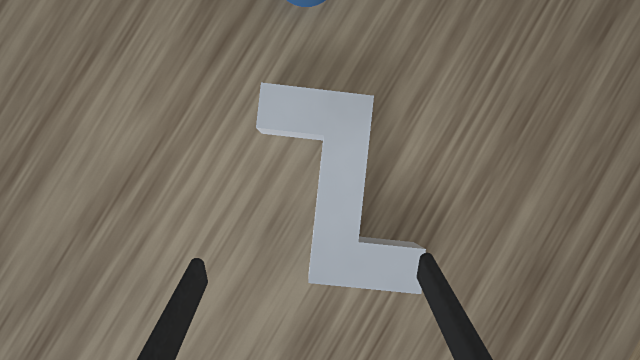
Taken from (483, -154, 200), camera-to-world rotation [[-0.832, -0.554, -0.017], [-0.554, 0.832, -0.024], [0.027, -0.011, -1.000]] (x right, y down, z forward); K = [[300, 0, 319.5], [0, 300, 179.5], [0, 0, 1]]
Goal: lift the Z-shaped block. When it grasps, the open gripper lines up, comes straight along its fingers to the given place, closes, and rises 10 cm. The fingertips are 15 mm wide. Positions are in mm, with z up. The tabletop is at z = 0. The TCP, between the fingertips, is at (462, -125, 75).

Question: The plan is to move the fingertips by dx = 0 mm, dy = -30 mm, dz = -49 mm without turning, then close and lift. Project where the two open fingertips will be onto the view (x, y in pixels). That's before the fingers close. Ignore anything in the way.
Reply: (265, 203) and (416, 201)

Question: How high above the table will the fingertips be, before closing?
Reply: 26 mm

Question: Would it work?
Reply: No

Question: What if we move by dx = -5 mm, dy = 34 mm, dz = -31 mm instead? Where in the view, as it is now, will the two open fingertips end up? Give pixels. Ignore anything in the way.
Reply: (197, 315) and (368, 310)

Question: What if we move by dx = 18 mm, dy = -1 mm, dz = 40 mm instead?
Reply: (102, 274) and (416, 267)

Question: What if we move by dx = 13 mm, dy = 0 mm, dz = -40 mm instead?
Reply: (211, 237) and (372, 233)

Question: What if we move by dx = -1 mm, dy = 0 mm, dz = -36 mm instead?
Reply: (232, 253) and (396, 249)
